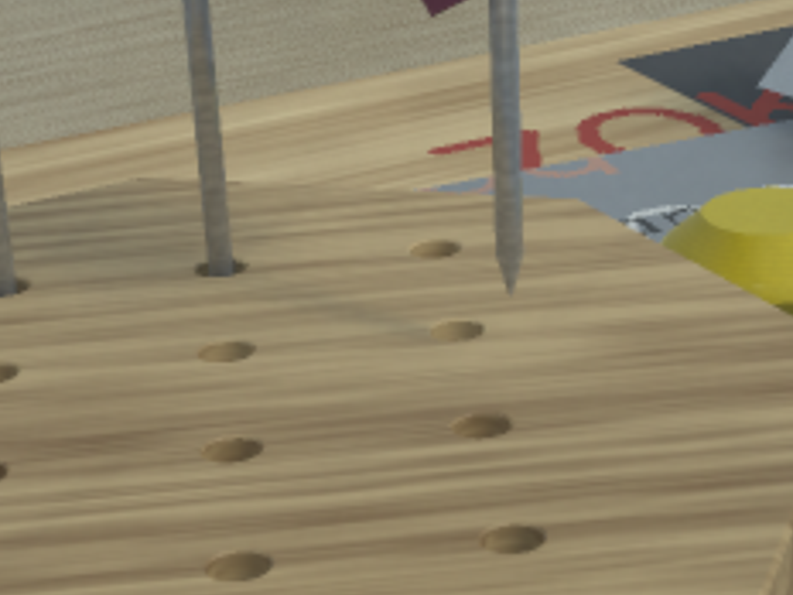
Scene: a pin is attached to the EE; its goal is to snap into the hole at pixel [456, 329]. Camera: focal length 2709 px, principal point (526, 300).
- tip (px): (510, 294)
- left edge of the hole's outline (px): (429, 331)
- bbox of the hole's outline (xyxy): [429, 319, 484, 340]
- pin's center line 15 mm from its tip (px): (506, 140)
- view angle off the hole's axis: 67°
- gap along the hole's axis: 6 mm
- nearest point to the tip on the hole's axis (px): (453, 269)
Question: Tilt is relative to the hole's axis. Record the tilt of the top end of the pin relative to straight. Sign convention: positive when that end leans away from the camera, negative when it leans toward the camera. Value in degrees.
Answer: 6°
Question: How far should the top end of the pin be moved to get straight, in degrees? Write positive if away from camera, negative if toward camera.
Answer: -6°
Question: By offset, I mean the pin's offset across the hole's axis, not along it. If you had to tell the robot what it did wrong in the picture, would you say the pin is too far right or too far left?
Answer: I'd say it's too far right.
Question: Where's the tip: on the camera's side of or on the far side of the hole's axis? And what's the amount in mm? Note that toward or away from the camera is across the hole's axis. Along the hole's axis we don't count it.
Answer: camera's side, 7 mm
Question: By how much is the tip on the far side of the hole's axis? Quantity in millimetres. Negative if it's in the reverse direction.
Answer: -7
